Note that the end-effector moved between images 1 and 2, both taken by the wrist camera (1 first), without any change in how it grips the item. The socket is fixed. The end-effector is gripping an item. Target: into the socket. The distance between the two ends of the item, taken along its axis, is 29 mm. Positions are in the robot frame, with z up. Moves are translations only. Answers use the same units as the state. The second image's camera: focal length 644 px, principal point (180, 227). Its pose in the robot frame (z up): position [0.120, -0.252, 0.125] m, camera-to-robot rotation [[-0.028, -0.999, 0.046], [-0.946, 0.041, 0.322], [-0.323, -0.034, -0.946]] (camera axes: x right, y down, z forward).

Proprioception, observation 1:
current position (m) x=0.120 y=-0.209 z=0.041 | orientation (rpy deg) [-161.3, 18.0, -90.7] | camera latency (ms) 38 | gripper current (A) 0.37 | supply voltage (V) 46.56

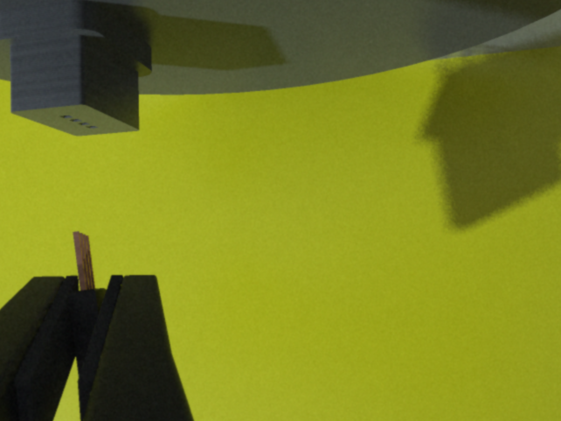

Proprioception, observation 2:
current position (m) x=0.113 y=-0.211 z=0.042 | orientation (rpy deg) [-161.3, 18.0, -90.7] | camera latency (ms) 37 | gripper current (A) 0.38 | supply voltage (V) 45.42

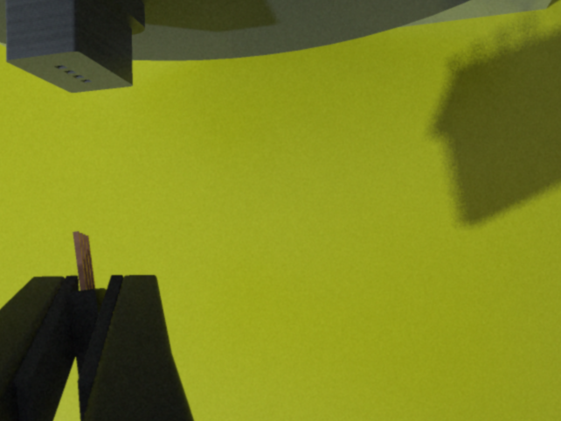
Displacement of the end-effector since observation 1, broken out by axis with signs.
x=-0.007 y=-0.002 z=0.001
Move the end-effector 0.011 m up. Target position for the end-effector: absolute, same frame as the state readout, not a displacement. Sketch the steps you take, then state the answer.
Now at x=0.113 y=-0.211 z=0.042
Move by x=0.000 y=0.000 z=0.011
x: 0.113 + 0.000 = 0.113
y: -0.211 + 0.000 = -0.211
z: 0.042 + 0.011 = 0.053
So: x=0.113 y=-0.211 z=0.053
